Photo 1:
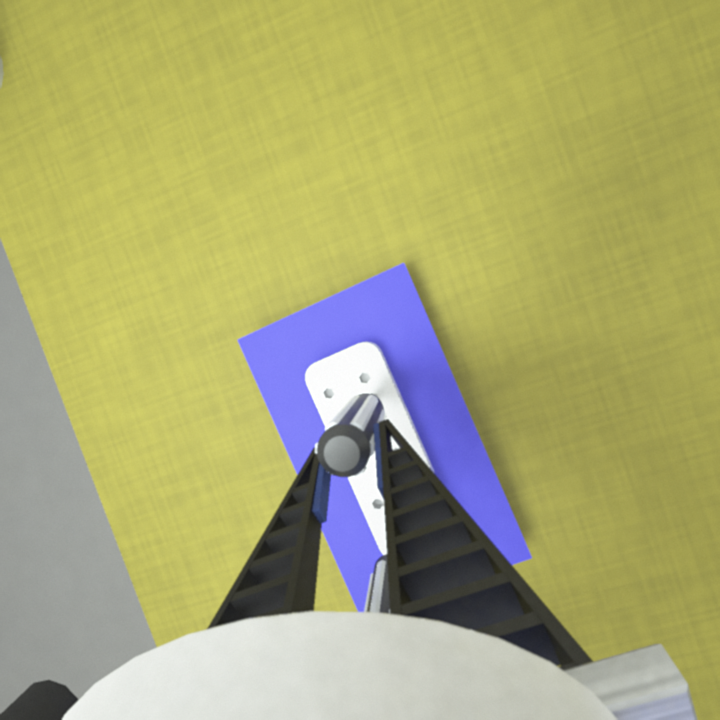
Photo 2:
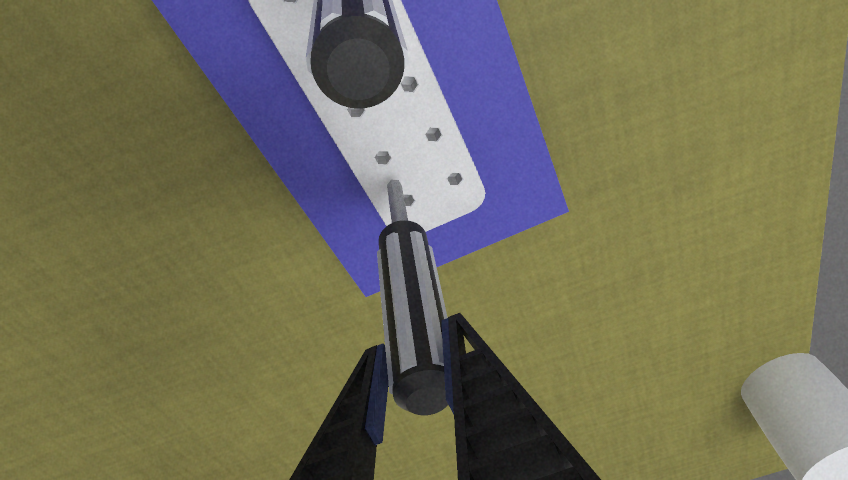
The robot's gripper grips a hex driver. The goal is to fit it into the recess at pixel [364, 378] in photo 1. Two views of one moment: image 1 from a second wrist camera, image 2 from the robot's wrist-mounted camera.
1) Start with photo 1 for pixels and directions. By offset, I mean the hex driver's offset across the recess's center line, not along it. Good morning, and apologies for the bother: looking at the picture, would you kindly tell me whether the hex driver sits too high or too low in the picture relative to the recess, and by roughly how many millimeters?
Too low, by 10.6 mm
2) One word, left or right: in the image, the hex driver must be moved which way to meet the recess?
left
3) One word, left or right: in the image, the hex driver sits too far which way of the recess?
right
